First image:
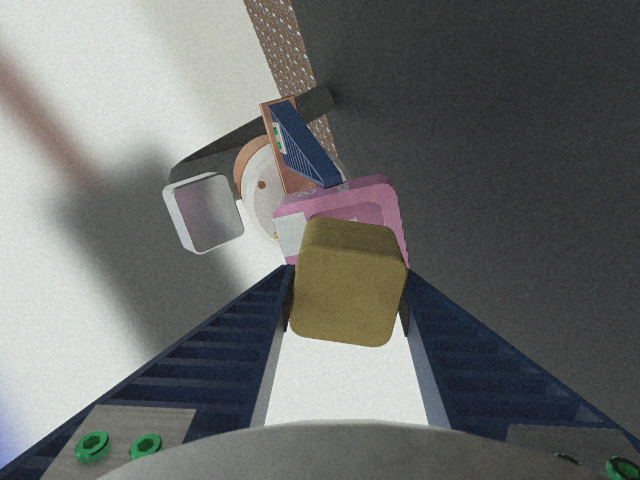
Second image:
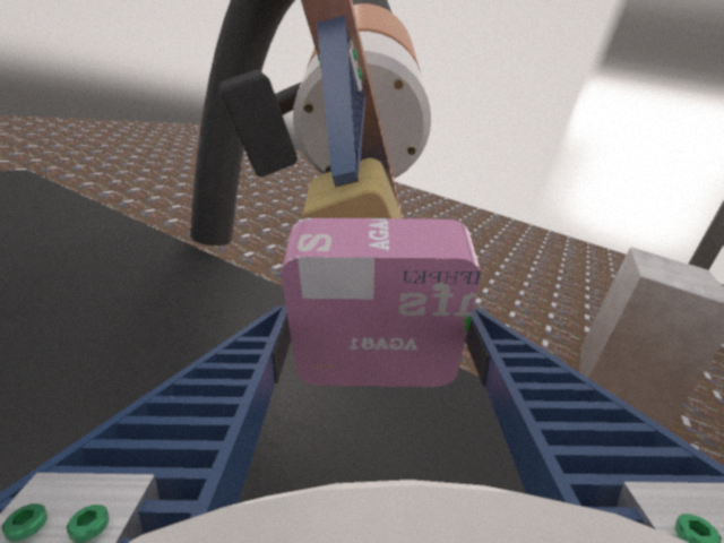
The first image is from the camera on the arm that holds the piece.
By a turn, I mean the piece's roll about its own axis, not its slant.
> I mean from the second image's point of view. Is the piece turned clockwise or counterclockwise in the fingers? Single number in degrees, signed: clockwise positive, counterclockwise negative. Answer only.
-7
